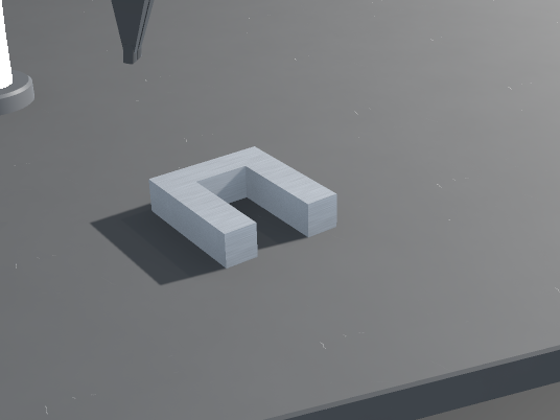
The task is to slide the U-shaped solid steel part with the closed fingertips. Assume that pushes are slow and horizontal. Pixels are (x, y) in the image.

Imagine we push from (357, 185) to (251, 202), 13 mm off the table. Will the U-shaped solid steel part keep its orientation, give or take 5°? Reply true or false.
false
